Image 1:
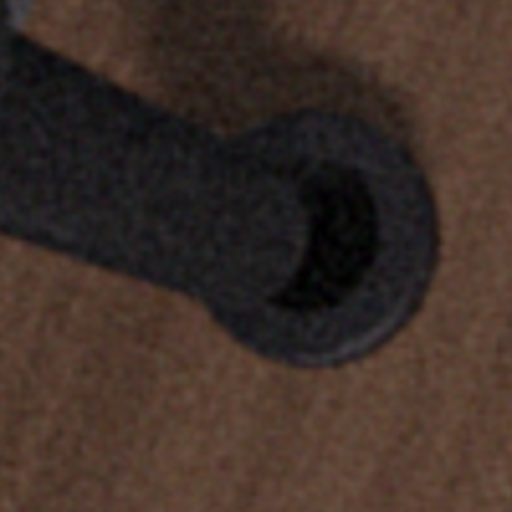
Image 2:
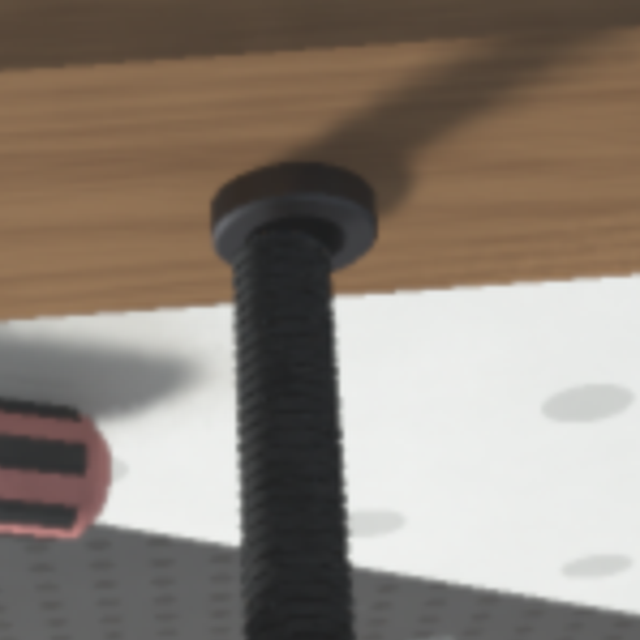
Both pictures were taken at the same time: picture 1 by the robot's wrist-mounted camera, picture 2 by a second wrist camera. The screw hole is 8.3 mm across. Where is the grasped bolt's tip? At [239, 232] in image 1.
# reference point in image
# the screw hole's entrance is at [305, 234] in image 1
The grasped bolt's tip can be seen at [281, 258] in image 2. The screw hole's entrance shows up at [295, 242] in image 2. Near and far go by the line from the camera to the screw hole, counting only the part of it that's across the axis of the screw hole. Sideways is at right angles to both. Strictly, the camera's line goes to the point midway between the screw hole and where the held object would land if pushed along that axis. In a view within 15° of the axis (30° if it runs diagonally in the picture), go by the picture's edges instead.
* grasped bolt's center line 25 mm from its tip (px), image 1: [24, 142]
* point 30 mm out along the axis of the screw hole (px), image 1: [147, 139]
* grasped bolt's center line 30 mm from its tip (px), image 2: [297, 600]
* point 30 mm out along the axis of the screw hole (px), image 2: [323, 592]
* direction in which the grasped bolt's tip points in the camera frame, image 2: [-0.05, -0.86, 0.50]
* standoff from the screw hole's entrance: 2.9 mm
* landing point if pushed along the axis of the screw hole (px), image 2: [278, 226]
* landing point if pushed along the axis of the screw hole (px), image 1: [252, 239]
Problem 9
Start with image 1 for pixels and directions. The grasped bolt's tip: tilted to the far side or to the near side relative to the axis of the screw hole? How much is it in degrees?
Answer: near side, 7°
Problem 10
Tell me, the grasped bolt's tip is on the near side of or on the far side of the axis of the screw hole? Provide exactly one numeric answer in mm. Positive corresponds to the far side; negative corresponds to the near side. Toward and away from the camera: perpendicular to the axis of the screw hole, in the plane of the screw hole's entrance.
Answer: 2.4
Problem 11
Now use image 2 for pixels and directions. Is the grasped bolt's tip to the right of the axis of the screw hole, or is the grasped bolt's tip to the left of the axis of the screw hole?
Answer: left
